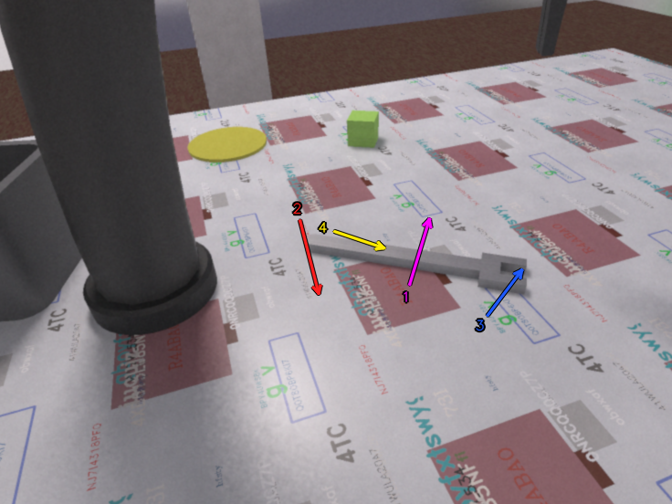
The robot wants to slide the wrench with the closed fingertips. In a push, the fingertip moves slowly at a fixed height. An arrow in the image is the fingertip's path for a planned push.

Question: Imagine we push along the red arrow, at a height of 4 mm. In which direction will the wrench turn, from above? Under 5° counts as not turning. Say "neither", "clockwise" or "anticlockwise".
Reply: anticlockwise

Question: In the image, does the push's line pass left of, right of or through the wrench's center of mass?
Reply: Left of it

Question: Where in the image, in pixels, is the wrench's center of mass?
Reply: (420, 259)

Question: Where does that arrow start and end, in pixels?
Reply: From (300, 220) to (318, 293)
